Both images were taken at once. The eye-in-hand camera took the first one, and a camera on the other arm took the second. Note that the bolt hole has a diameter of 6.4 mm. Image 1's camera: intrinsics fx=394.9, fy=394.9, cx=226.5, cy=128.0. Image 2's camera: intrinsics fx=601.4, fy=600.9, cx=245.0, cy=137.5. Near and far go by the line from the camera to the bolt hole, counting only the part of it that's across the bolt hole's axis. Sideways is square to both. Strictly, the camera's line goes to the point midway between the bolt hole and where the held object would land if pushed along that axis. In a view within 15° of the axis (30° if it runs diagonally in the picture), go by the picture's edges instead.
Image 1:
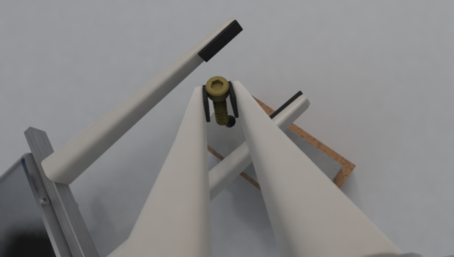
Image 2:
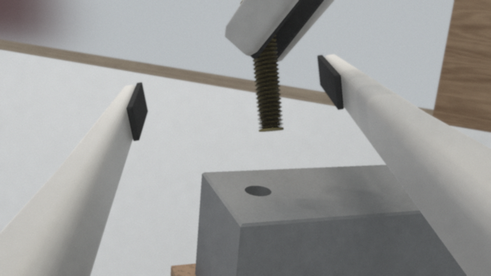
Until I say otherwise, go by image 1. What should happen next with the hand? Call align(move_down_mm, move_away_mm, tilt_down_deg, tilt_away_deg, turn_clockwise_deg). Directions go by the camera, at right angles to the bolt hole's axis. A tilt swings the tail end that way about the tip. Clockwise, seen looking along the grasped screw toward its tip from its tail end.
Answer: align(-1.3, 1.1, 22, -1, 0)
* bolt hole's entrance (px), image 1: (229, 121)
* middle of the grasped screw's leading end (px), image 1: (222, 120)
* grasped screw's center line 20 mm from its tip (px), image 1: (219, 98)
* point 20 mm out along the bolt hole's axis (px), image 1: (218, 114)
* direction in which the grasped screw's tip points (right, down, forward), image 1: [0.06, 0.44, 0.89]
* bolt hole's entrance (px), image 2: (258, 190)
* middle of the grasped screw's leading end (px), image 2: (271, 130)
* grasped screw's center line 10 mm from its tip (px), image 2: (267, 87)
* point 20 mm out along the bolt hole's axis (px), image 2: (266, 108)
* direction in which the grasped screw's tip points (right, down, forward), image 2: [0.08, 1.00, -0.03]
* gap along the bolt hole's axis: 15.2 mm
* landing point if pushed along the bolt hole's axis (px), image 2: (264, 192)
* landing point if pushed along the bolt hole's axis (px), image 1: (230, 124)

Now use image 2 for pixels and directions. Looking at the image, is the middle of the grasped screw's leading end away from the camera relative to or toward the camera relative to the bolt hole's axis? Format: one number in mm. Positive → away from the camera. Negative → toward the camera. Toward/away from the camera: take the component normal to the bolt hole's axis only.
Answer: -0.7

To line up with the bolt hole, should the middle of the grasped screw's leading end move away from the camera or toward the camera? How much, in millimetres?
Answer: away, 0.7 mm
